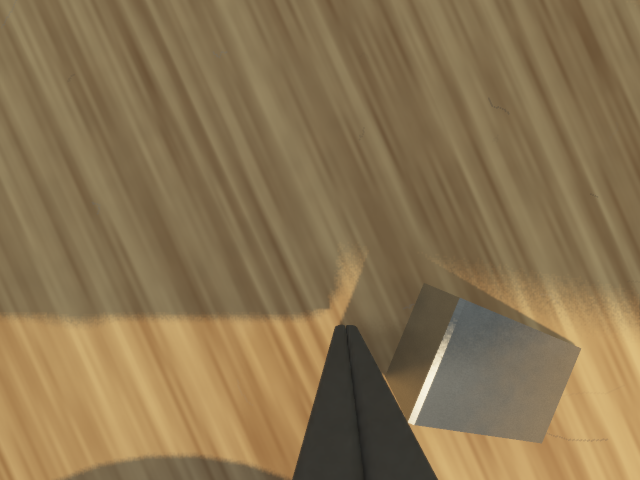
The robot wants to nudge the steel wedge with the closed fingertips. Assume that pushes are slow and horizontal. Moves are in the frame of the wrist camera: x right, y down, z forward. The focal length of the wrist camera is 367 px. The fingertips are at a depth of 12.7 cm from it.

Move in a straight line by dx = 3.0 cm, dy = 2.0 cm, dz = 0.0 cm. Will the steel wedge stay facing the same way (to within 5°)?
No.
